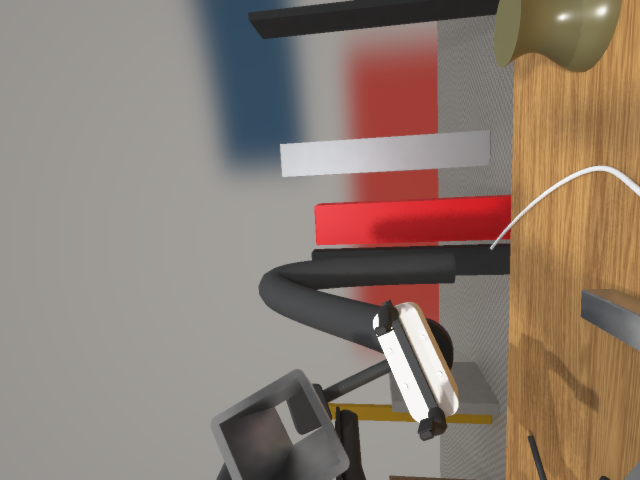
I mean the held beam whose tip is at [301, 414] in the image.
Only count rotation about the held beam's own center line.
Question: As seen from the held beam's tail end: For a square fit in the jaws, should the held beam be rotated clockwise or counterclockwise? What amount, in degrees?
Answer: 31° clockwise

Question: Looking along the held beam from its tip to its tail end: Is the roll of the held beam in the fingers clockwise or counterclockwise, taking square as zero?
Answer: Clockwise

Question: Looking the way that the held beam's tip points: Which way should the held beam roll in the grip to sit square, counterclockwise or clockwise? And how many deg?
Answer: 31° clockwise

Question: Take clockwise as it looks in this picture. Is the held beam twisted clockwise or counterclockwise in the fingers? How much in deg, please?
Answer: 31° counterclockwise
